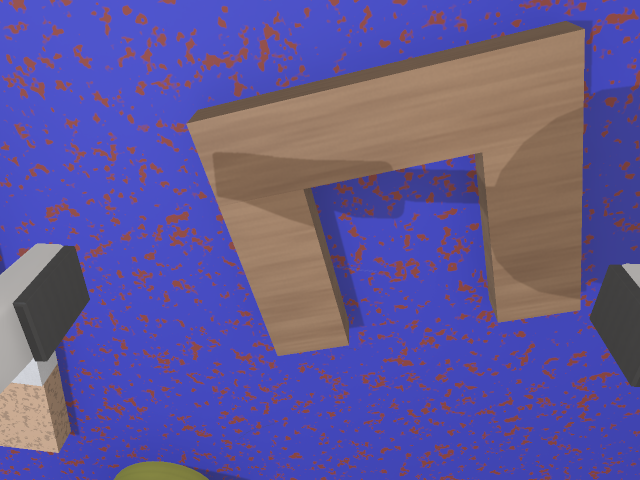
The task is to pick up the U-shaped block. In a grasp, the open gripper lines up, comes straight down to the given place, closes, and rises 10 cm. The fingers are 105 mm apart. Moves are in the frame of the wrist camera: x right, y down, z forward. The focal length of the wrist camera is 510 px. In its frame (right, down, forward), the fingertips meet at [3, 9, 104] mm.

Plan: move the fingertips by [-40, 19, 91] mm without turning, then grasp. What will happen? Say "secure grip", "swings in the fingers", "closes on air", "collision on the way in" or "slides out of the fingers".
secure grip

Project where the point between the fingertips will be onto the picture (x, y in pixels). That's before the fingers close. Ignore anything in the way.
[223, 313]

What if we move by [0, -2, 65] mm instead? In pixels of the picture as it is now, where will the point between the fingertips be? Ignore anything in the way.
[330, 260]

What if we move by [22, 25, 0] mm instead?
[442, 405]

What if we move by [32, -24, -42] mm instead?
[607, 116]

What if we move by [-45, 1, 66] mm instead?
[195, 269]

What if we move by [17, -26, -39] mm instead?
[480, 103]

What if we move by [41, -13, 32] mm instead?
[485, 225]
